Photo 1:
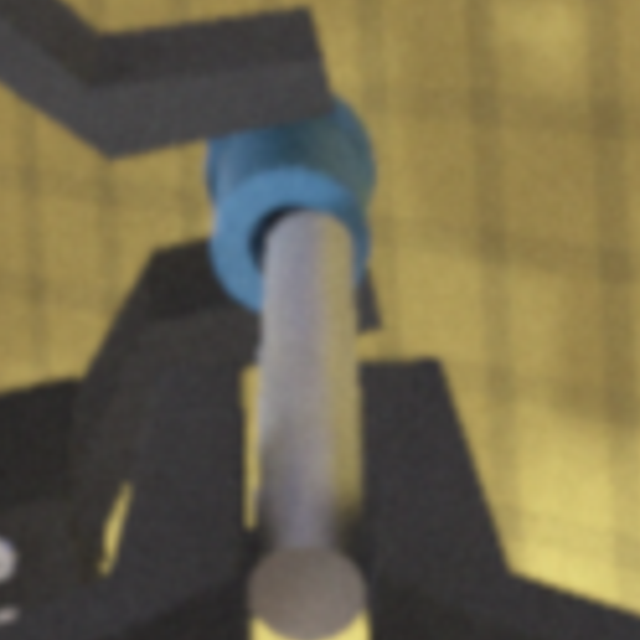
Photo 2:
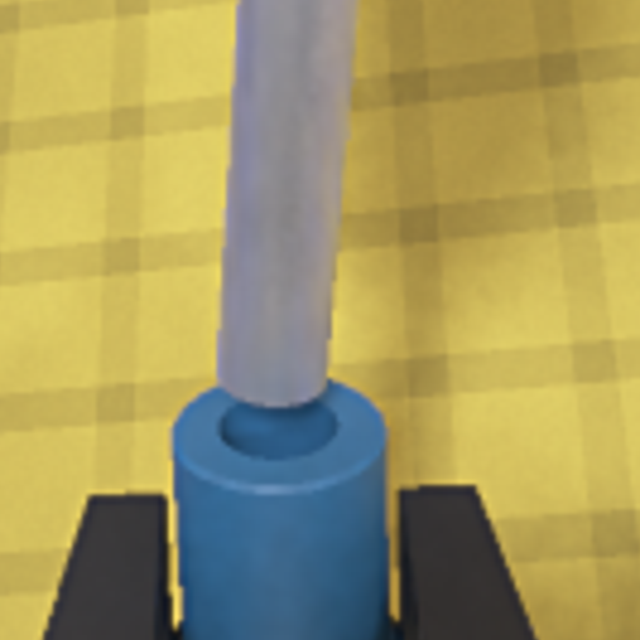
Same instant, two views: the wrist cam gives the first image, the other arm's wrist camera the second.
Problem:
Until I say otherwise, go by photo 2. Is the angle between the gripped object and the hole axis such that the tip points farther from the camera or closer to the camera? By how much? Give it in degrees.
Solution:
farther, 2.7°
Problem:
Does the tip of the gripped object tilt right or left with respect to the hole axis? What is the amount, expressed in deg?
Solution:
left, 5.5°
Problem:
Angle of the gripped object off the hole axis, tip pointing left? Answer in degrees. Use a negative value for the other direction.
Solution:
+5.5
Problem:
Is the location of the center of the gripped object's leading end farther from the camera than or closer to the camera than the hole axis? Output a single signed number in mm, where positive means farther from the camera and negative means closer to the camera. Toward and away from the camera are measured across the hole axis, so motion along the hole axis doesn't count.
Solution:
+1.8
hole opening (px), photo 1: (292, 245)
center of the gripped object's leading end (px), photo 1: (310, 250)
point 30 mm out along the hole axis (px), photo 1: (296, 395)
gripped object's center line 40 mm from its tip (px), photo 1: (307, 523)
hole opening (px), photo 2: (278, 425)
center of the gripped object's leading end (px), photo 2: (271, 373)
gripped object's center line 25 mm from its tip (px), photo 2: (294, 45)
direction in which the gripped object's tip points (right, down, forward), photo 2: [-0.06, 0.94, 0.33]
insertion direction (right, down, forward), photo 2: [0.04, 0.96, 0.29]
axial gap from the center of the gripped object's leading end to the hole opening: 3.1 mm
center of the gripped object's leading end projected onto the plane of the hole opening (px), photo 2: (272, 412)
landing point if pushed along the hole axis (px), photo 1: (309, 237)
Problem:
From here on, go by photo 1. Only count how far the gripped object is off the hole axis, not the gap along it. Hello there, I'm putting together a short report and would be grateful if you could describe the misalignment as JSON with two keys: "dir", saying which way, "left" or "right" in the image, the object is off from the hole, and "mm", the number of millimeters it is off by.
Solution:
{"dir": "right", "mm": 1.7}
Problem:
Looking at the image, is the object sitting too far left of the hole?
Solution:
No
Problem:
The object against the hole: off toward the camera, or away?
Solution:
toward the camera
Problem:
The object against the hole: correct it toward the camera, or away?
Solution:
away
